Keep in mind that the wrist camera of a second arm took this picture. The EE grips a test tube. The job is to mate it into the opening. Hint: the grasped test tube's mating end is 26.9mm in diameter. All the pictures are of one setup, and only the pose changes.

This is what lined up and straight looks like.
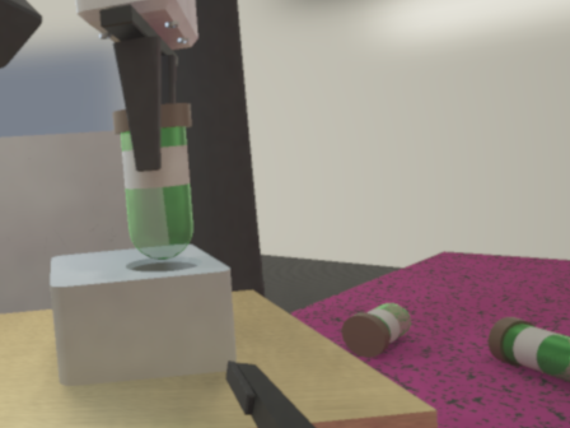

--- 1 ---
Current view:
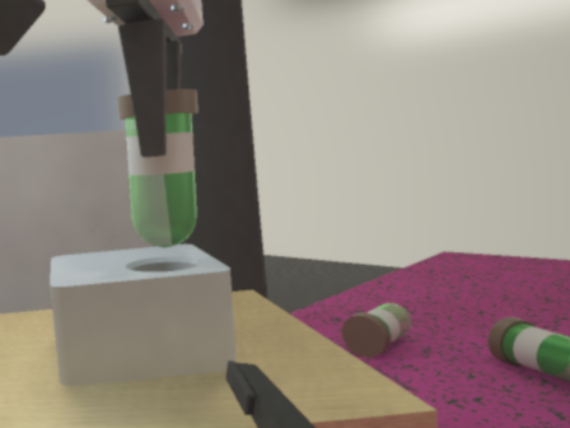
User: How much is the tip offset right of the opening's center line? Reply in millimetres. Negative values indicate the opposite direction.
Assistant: +1.5
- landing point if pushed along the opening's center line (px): (167, 264)
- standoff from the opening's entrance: 7.7 mm

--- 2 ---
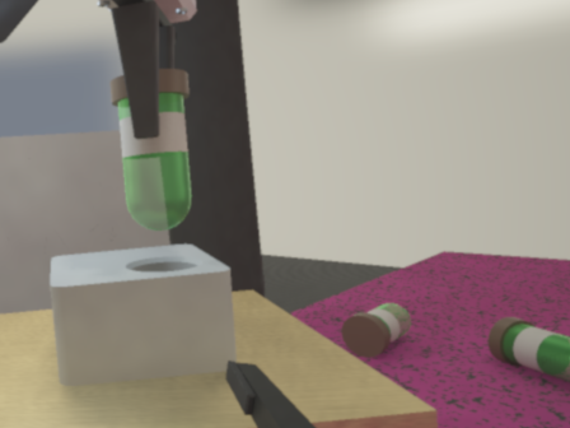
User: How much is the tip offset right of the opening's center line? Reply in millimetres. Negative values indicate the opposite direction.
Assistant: +0.2
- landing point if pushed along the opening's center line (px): (164, 265)
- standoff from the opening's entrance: 15.1 mm

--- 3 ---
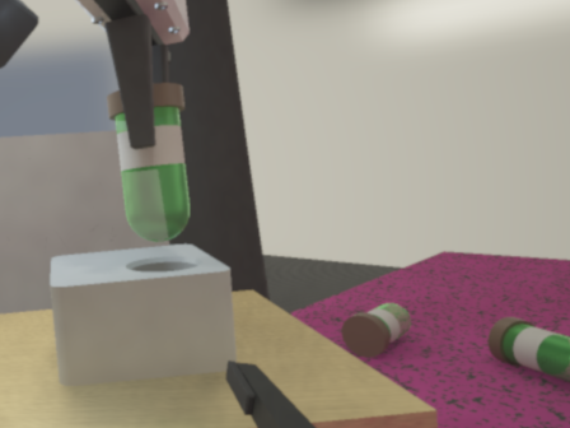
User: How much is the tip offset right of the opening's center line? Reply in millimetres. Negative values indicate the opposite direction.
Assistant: -0.3
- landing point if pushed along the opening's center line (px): (162, 264)
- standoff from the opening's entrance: 10.0 mm

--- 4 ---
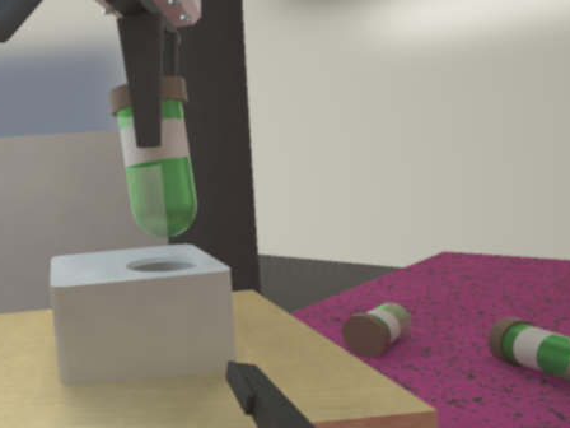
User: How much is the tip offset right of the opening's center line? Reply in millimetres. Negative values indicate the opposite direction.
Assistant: +3.0
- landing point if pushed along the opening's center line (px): (170, 265)
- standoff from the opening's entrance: 12.0 mm

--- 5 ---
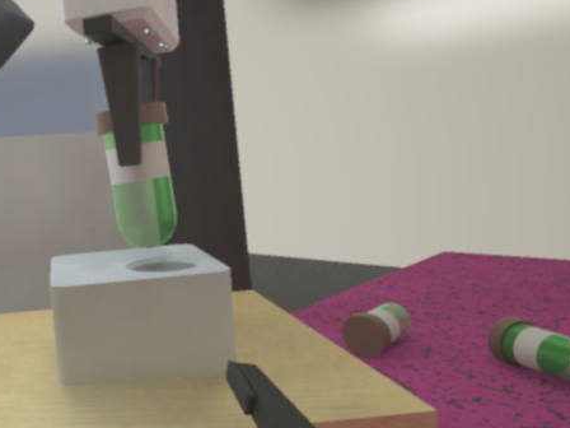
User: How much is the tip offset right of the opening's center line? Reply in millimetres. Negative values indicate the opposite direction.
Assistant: -4.7
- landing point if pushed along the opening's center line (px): (152, 256)
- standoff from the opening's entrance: 4.6 mm

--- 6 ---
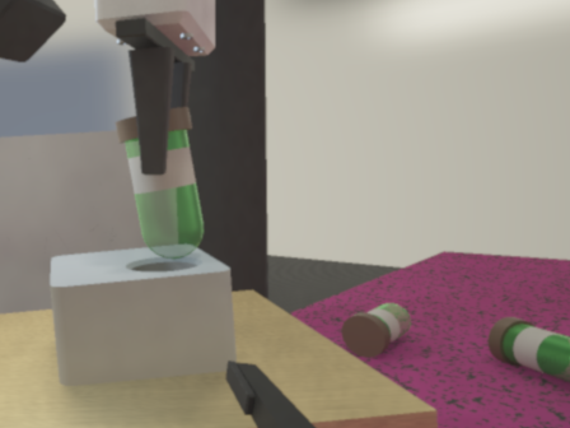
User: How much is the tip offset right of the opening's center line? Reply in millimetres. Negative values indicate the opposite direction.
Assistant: +6.2
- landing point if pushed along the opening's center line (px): (177, 258)
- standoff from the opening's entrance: 0.4 mm

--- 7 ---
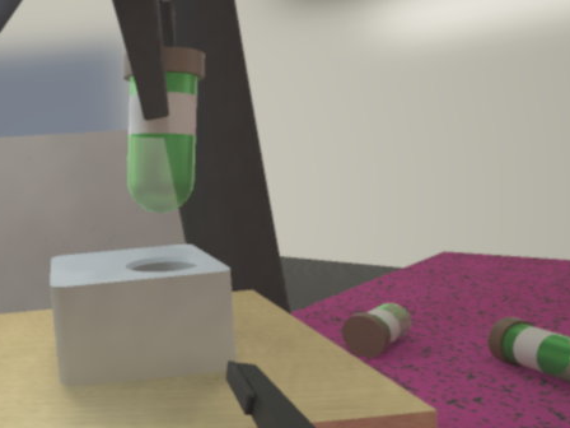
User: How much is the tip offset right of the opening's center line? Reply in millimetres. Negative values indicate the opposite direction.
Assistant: +0.1
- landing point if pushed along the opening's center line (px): (163, 267)
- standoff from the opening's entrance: 23.0 mm
